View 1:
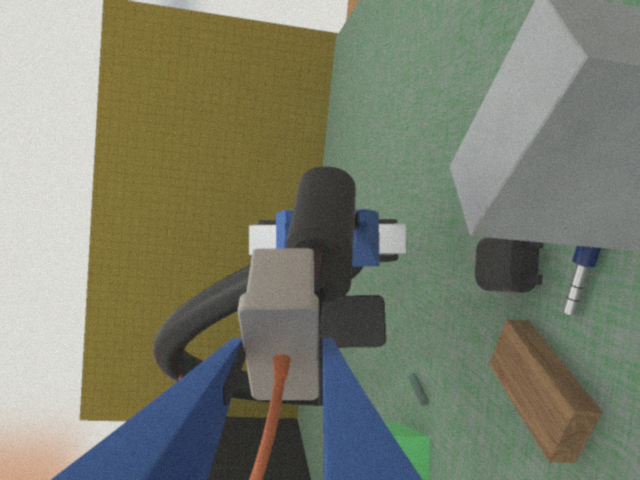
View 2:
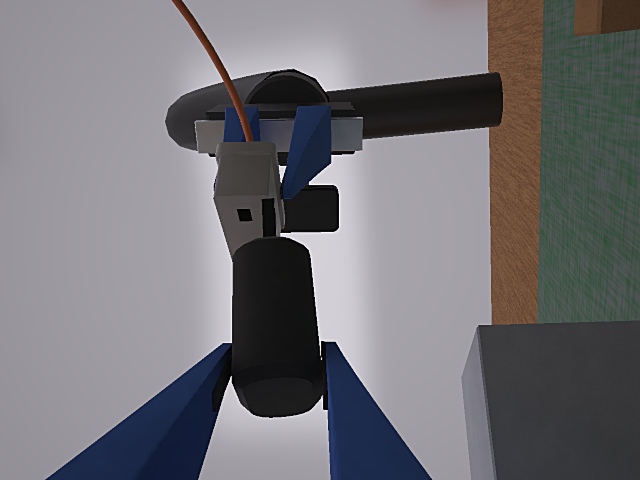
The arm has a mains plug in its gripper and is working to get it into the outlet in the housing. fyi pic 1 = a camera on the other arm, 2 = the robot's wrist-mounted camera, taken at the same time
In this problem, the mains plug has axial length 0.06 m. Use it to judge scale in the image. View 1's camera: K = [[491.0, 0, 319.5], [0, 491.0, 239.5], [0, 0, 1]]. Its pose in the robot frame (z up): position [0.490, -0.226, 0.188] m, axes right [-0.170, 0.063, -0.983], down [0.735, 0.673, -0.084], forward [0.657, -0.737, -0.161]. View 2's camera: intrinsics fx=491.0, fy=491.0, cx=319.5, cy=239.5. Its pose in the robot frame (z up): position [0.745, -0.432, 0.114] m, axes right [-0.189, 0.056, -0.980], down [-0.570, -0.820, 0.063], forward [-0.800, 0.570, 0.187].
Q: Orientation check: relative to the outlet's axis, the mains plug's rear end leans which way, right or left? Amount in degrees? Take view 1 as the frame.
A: right, 5°
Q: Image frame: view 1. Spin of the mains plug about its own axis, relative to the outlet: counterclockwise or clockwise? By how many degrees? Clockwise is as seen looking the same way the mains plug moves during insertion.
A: clockwise, 1°
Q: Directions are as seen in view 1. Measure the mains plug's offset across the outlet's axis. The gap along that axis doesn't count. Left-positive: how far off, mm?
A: -9.4 mm
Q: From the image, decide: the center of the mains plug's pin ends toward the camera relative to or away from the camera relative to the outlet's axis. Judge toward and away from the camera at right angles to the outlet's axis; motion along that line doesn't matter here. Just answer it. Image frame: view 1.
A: away
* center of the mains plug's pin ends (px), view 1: [314, 308]
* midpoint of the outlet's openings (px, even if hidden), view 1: [286, 296]
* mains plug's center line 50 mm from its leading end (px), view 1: [326, 215]
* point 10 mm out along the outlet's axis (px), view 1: [287, 274]
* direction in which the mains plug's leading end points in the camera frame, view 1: [-0.09, 0.66, -0.74]
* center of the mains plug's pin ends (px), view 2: [271, 224]
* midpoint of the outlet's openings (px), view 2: [249, 234]
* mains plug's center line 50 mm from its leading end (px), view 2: [278, 363]
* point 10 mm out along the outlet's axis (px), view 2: [246, 257]
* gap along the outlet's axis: 2.0 mm
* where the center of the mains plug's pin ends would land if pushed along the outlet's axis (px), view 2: [271, 219]
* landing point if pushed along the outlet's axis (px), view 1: [313, 313]
